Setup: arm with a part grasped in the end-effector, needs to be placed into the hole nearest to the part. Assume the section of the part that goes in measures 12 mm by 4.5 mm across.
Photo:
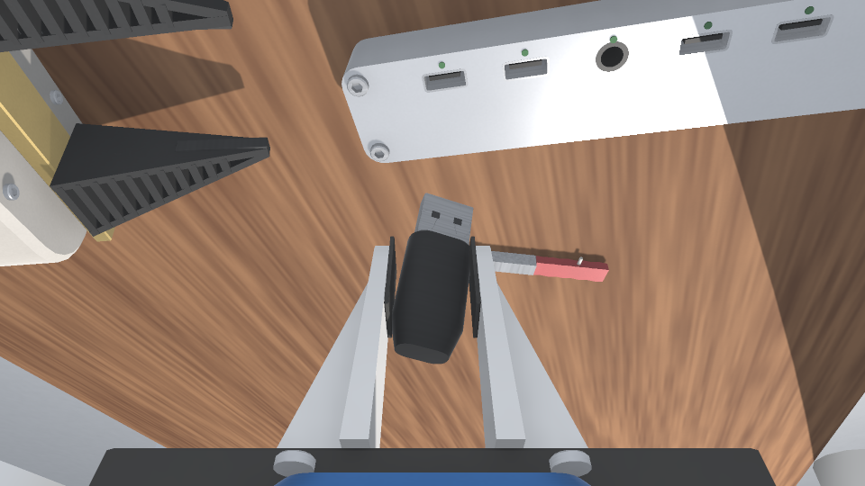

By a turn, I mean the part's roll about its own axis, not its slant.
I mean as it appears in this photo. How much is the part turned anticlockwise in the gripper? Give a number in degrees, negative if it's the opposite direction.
-17

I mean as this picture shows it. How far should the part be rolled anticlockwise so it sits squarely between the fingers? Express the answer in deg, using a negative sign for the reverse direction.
+17
